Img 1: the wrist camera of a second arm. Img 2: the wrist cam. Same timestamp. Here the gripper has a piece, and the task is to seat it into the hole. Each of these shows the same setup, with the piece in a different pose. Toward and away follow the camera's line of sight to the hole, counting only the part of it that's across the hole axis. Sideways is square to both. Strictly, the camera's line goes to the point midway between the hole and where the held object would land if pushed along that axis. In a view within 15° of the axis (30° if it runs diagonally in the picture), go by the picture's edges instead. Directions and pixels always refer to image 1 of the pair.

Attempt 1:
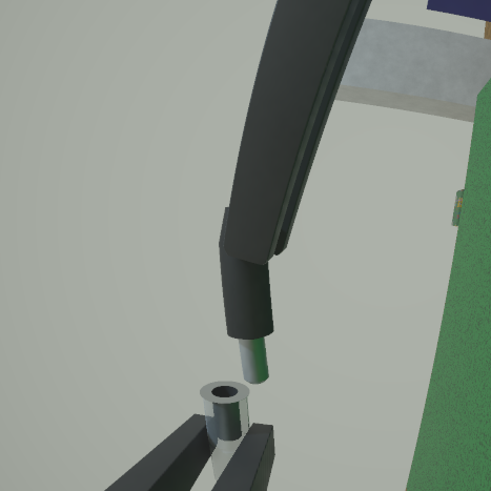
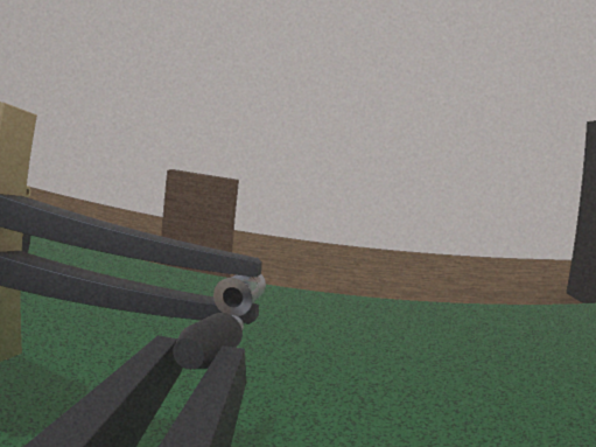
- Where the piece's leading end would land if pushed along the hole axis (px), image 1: (257, 392)

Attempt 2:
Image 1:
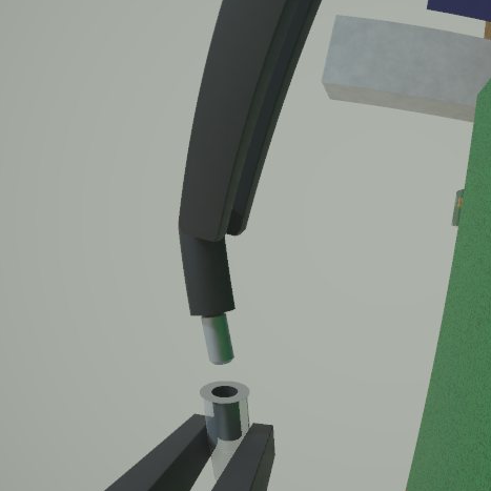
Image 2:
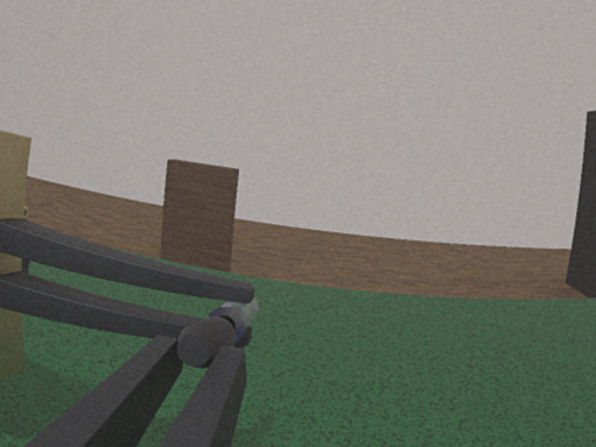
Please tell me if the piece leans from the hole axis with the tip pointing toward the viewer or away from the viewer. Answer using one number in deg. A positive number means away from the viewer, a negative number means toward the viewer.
-9
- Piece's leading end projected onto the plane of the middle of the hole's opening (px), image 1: (224, 389)

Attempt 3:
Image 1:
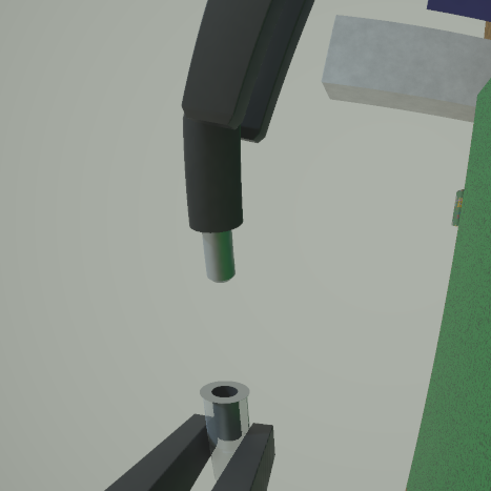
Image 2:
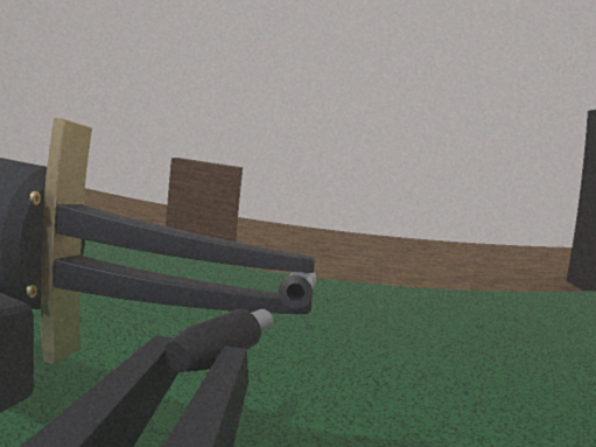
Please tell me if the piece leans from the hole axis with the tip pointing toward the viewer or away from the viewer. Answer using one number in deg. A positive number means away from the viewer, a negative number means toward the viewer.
17
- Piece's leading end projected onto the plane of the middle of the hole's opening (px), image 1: (227, 402)

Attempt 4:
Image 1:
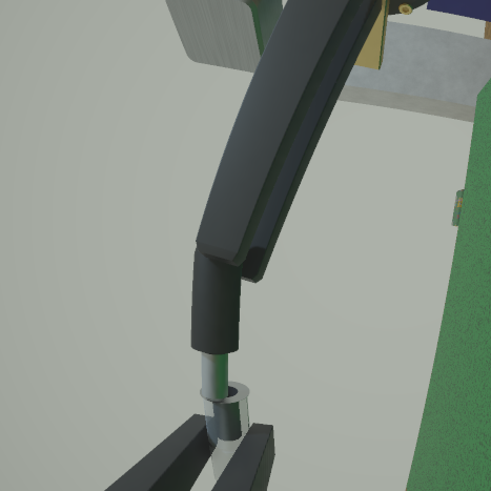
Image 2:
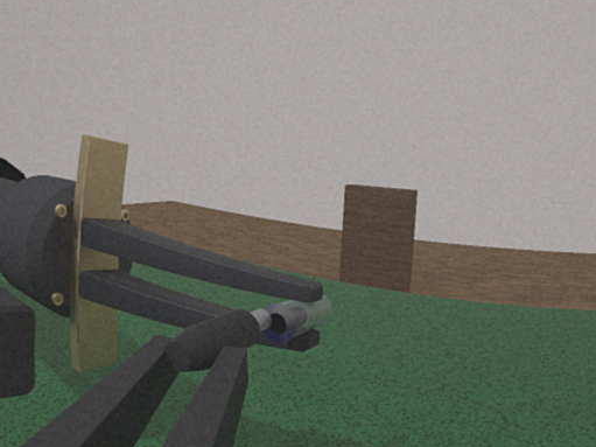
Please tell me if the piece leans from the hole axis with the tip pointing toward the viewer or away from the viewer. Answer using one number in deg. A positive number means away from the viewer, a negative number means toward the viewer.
-5
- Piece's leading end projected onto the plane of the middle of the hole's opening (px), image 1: (215, 399)
